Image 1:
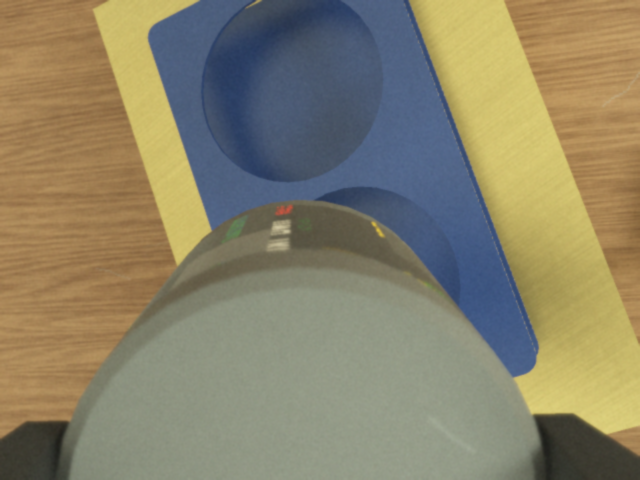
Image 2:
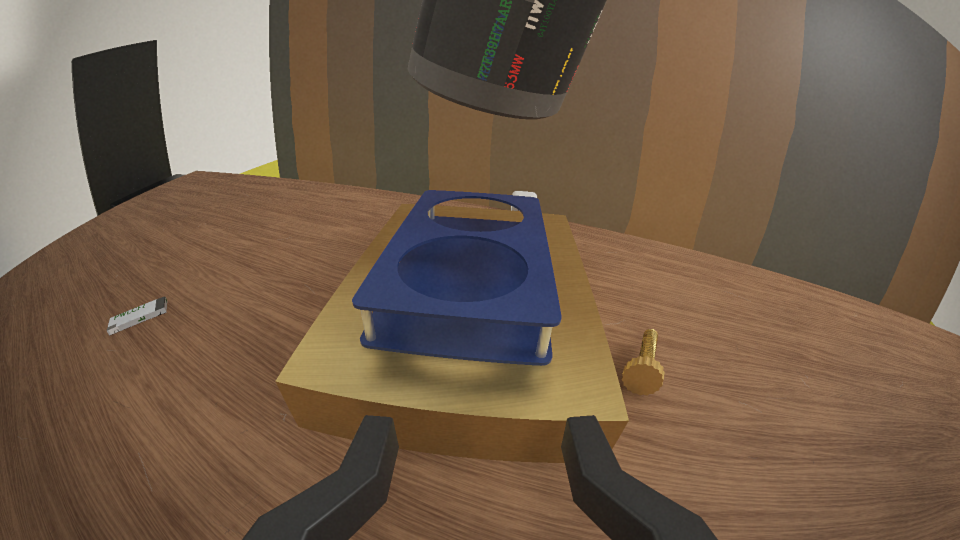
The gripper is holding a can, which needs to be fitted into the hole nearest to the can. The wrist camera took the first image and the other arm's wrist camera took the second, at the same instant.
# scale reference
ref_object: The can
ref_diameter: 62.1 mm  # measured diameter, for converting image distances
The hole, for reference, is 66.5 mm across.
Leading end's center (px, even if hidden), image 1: (301, 339)
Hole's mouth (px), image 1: (359, 286)
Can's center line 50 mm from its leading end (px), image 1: (302, 435)
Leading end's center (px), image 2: (484, 85)
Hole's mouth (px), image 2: (462, 263)
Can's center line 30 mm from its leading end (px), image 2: (506, 16)
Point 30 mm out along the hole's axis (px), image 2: (464, 208)
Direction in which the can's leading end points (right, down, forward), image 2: [-0.27, 0.65, 0.71]
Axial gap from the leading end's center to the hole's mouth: 87.0 mm
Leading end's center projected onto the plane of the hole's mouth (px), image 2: (475, 273)
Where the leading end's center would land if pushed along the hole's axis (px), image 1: (388, 304)
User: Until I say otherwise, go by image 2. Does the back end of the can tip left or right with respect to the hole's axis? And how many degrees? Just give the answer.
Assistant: Right, 13°
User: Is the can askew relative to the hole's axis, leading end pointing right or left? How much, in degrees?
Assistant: Left, 13°
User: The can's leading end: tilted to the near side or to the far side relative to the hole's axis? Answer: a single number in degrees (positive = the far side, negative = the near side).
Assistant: +17
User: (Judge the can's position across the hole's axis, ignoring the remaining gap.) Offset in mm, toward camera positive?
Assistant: 9.5 mm
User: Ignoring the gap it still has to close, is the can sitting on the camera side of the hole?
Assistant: Yes
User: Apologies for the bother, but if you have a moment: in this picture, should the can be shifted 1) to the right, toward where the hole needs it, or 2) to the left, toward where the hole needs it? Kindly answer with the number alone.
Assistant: 2
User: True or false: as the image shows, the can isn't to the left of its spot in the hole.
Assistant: True
